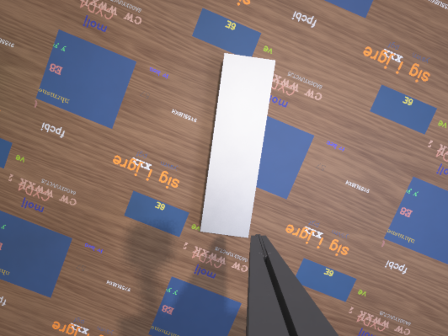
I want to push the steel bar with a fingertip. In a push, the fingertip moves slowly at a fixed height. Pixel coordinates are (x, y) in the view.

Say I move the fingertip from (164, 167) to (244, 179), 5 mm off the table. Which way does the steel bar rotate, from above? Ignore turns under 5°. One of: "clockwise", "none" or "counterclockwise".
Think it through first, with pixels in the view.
In the view, it goes mostly right.
The center of mass is at (235, 148).
The push's line passes below the center of mass.
Pushing right, below the center of mass, turns it counterclockwise.
Answer: counterclockwise
